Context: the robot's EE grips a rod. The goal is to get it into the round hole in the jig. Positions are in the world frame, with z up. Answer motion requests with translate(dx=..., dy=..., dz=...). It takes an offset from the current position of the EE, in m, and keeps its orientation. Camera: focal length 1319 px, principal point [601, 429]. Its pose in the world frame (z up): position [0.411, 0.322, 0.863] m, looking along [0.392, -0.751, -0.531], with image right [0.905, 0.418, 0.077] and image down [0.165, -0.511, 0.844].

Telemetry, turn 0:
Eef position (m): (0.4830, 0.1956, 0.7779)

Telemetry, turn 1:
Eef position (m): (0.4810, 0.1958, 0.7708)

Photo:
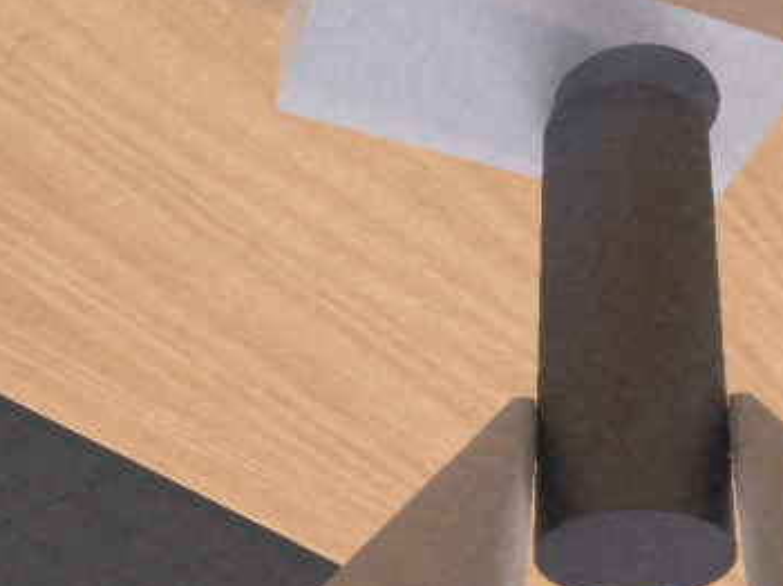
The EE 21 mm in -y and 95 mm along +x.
translate(dx=0.0950, dy=-0.0210, dz=0.0000)
